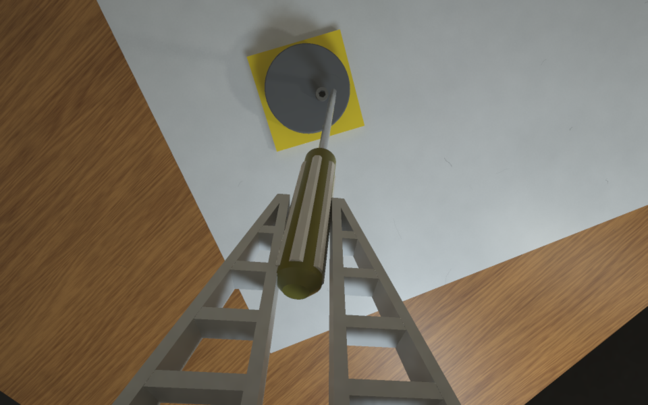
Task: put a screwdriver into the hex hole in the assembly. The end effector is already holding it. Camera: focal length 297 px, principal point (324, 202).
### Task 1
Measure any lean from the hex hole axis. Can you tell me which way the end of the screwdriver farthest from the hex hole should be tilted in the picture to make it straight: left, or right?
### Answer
Right

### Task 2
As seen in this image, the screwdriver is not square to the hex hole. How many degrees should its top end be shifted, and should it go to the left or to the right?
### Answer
8.5 degrees, to the right

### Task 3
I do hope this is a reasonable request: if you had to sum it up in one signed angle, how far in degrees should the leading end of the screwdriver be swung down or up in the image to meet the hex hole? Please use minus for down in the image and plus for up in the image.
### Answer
-29.9°

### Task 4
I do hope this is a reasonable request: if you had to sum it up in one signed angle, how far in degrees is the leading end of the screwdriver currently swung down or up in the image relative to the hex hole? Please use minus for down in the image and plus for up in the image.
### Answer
+29.9°

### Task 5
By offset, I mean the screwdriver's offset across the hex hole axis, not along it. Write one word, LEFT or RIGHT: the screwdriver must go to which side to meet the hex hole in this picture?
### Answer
LEFT

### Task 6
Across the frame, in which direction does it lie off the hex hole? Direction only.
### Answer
right

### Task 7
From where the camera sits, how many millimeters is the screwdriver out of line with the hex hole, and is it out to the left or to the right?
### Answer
7 mm, to the right

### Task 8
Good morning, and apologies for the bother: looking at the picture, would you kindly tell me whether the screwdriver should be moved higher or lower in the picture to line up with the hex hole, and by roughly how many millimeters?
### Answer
Lower, by 1 mm
